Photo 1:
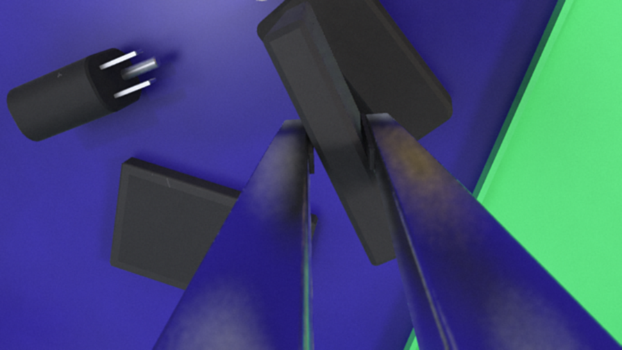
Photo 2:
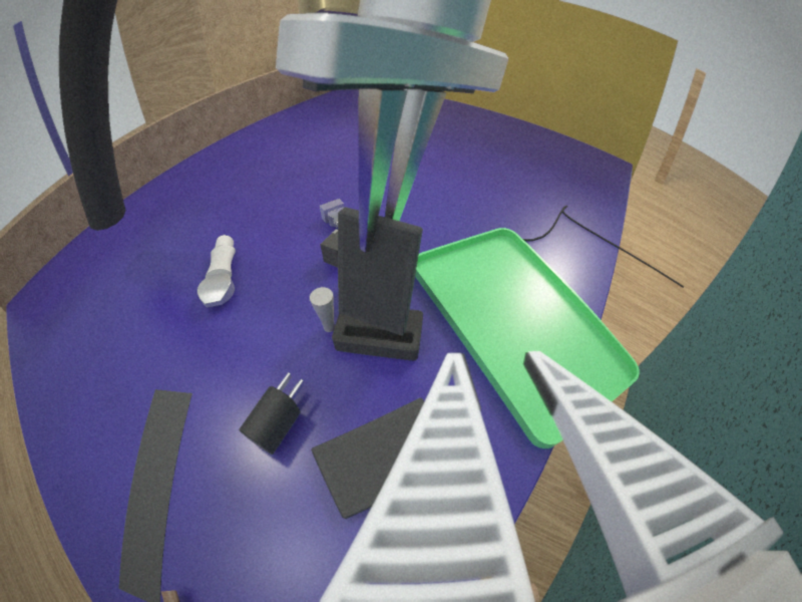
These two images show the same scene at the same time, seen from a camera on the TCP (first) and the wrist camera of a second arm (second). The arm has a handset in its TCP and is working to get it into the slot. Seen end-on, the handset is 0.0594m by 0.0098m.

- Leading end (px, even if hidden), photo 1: (330, 79)
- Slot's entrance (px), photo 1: (336, 90)
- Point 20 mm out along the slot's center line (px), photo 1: (328, 103)
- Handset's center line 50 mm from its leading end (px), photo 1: (334, 108)
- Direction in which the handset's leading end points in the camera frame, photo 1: [0.01, -0.32, 0.95]
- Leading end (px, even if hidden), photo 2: (371, 321)
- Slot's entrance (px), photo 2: (378, 333)
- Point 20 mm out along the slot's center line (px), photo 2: (376, 319)
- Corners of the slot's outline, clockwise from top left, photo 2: (345, 324), (413, 332), (412, 343), (342, 334)
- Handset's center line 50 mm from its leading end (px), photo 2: (375, 273)
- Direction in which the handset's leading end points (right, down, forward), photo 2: [-0.10, 0.74, 0.67]
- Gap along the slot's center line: 11.1 mm
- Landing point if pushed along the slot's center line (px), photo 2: (372, 329)
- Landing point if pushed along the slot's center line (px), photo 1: (335, 73)
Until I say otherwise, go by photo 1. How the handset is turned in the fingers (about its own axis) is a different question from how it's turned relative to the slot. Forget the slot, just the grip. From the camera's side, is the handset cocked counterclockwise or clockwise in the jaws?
counterclockwise
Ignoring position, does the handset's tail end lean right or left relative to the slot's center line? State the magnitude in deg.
Right, 11°
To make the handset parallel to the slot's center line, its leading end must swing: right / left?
Right
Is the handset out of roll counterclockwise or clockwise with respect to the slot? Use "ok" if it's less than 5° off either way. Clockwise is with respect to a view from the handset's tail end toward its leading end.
Clockwise
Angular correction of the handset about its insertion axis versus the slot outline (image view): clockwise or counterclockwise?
counterclockwise
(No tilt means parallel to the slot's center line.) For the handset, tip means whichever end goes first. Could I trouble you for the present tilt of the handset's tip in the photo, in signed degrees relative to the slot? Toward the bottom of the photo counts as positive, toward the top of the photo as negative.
+3°
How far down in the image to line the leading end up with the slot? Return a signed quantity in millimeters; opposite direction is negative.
+6.8
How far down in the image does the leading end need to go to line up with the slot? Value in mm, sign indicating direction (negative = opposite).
+6.8
